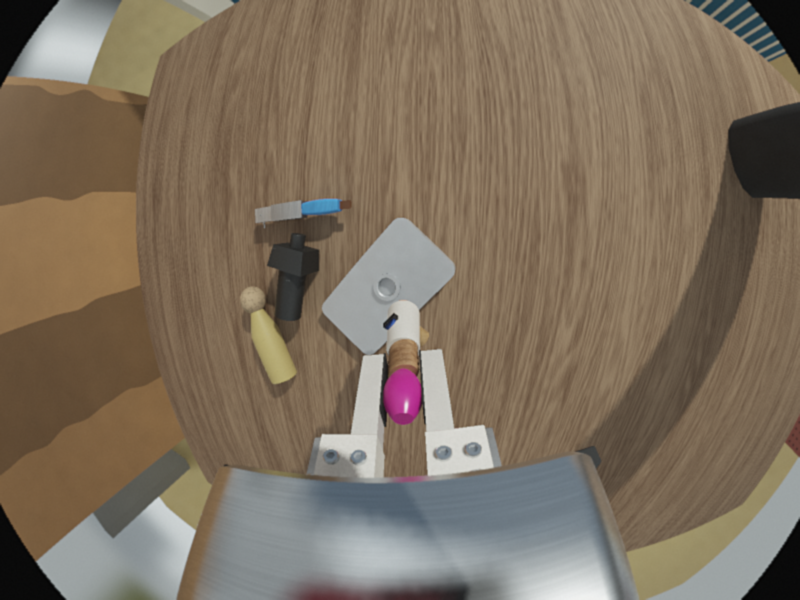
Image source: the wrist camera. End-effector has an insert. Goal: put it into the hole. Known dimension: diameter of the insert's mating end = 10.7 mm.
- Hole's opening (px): (386, 287)
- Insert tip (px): (403, 308)
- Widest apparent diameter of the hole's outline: 18 px
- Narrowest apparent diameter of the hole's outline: 17 px
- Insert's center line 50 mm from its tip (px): (403, 381)
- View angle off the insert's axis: 32 deg
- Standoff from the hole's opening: 28.2 mm
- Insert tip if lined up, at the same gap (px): (371, 298)
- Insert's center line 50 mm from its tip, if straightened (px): (371, 347)
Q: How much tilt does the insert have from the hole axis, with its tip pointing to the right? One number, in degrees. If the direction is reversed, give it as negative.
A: -12
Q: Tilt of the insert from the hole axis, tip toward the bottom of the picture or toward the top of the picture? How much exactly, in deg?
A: Up, 16 deg
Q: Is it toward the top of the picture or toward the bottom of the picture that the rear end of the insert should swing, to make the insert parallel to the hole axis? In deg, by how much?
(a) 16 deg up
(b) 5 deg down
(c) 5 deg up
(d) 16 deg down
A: a
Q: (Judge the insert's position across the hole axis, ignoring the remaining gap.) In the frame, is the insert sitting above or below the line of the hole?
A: Below
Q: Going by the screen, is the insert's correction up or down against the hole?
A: The correction is up on the screen.
